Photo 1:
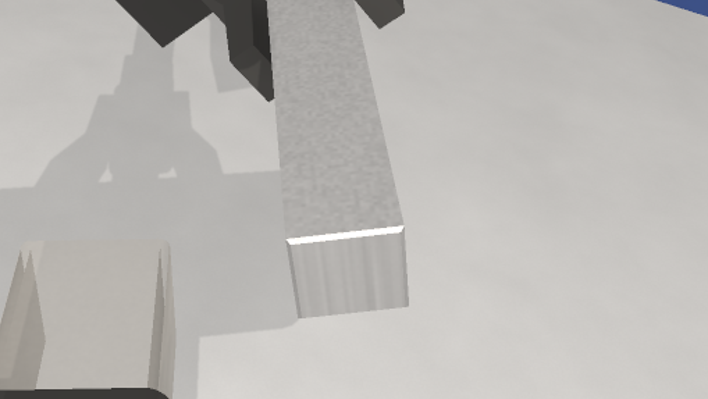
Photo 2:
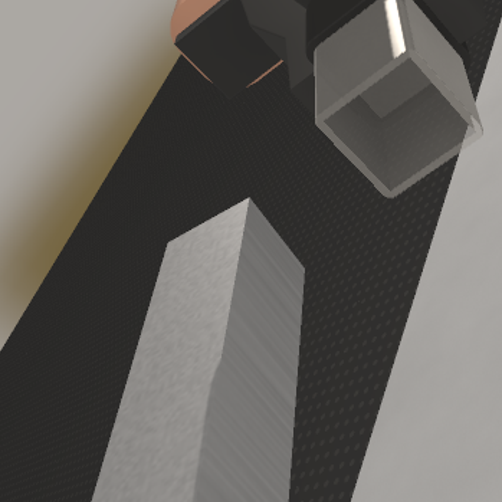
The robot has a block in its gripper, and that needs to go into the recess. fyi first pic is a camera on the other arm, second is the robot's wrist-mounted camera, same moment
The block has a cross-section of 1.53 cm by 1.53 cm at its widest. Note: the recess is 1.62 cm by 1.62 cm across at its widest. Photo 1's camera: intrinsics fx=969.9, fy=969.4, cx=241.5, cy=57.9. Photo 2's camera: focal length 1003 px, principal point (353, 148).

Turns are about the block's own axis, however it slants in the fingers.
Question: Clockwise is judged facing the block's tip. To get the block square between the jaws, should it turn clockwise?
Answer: No
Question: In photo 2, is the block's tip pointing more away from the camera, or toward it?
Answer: Away
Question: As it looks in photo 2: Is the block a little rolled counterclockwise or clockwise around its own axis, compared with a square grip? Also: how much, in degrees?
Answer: 31° counterclockwise
